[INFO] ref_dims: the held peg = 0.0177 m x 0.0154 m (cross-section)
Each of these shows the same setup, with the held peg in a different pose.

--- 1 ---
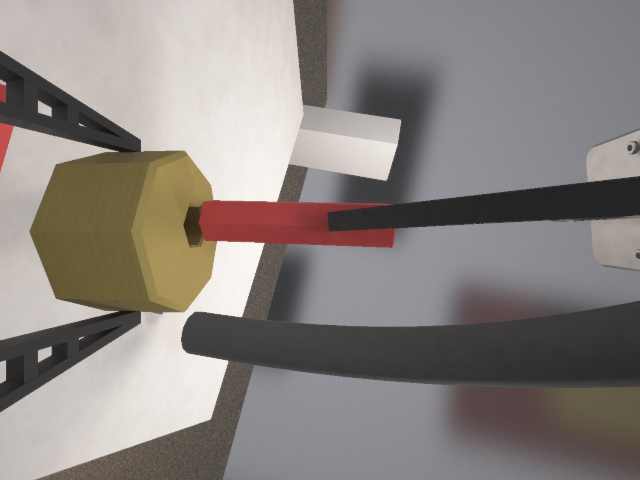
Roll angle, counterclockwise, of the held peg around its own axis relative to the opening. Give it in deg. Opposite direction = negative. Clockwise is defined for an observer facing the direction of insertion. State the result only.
8.2
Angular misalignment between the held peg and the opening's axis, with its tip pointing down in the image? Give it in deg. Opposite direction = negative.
-1.8
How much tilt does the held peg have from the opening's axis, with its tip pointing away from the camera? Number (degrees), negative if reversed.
1.7
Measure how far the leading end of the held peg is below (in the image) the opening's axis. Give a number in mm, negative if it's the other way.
-2.2
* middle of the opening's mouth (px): (195, 225)
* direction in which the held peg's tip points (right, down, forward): [-0.99, -0.03, 0.12]

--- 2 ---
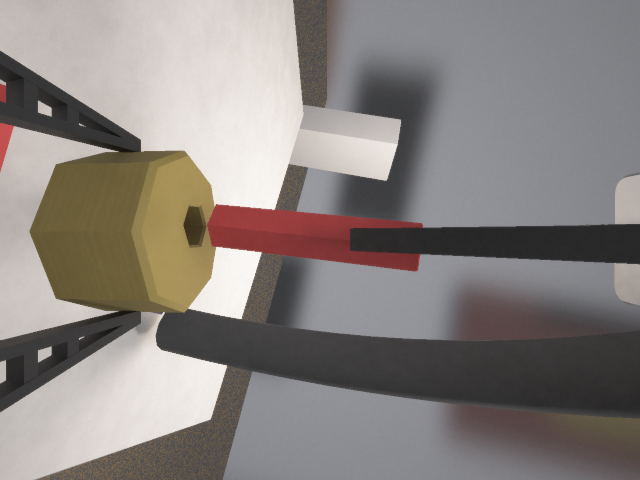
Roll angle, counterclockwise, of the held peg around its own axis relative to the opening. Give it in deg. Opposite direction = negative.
-0.1
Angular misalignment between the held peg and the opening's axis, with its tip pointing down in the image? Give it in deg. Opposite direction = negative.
-5.7
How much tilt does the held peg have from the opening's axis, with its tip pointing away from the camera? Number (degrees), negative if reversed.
7.6
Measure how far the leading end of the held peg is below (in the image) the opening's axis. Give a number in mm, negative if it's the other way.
-0.1
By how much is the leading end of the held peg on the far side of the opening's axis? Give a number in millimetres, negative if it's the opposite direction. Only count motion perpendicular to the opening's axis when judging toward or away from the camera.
-7.6
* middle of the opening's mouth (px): (195, 225)
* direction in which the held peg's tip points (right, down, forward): [-0.97, -0.10, 0.22]

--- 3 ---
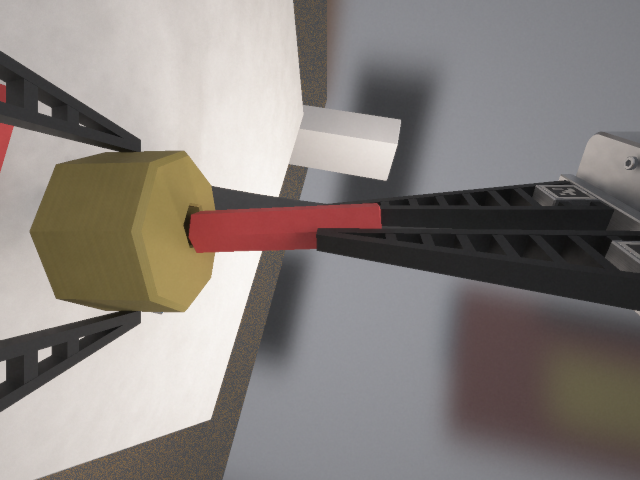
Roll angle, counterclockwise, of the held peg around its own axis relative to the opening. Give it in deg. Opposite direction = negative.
12.8
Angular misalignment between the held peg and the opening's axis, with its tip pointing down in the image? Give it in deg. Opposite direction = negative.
2.1
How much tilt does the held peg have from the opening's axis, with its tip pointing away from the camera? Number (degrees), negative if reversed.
-0.4
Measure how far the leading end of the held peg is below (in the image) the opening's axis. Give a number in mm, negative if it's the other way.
2.4
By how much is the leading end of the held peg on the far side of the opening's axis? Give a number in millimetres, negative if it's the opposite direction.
0.9
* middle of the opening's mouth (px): (195, 225)
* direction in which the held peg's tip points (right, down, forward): [-1.00, 0.04, 0.09]
